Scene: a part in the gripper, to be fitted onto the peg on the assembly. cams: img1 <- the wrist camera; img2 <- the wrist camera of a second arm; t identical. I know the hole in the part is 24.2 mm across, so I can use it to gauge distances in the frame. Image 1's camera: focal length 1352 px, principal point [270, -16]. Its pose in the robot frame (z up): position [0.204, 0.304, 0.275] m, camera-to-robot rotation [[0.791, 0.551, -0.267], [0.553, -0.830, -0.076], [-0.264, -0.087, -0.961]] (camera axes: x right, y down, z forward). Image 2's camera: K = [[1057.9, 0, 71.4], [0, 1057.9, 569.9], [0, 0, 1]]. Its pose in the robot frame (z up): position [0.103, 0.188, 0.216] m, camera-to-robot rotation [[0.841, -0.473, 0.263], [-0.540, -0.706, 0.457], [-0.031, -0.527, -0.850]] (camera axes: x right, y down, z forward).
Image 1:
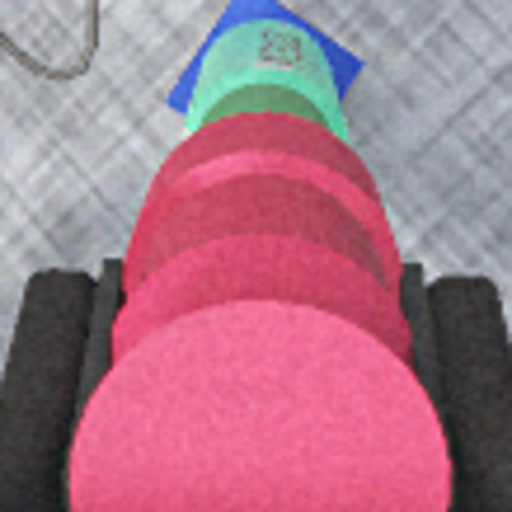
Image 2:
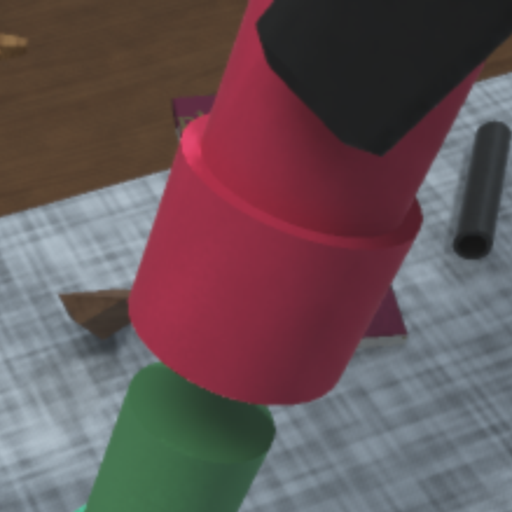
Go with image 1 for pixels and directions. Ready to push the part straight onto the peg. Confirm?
Yes. It's lined up and straight, so push it straight on.
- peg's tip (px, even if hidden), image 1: [263, 203]
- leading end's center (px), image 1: [263, 232]
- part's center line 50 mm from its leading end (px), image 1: [261, 388]
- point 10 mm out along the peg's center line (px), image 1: [263, 223]
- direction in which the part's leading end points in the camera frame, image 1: [0.00, -0.09, 1.00]
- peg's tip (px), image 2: [202, 409]
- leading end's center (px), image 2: [235, 332]
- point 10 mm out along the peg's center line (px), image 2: [226, 354]
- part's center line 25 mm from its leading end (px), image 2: [309, 161]
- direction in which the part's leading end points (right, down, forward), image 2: [-0.24, 0.65, 0.72]
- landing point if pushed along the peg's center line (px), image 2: [202, 409]
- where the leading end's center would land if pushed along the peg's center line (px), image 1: [263, 203]
